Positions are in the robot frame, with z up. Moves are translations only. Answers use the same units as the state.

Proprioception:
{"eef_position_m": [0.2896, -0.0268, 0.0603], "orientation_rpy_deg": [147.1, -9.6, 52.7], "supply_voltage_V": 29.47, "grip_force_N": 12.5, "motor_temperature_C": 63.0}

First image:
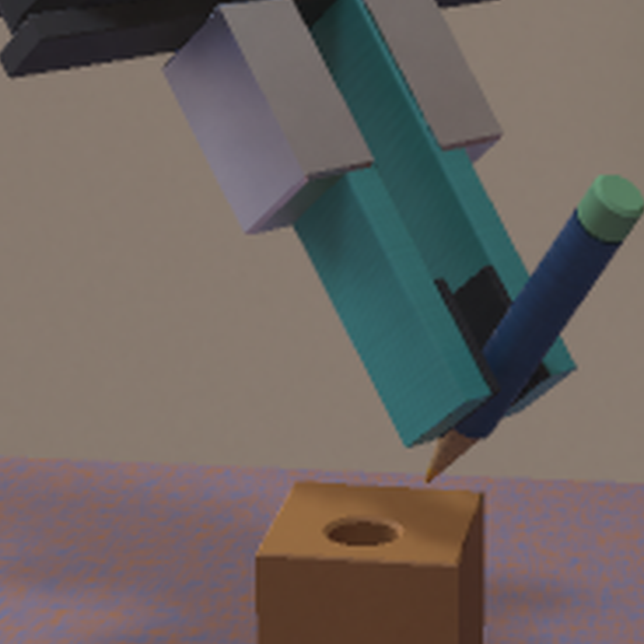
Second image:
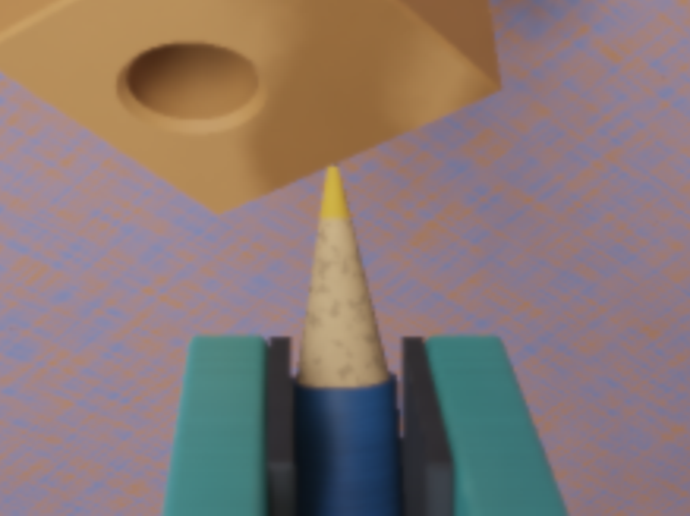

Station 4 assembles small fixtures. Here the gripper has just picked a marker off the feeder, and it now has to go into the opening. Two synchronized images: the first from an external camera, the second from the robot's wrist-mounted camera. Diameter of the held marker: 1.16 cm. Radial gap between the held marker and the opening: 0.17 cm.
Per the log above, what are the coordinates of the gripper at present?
[0.2896, -0.0268, 0.0603]
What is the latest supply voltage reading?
29.47 V
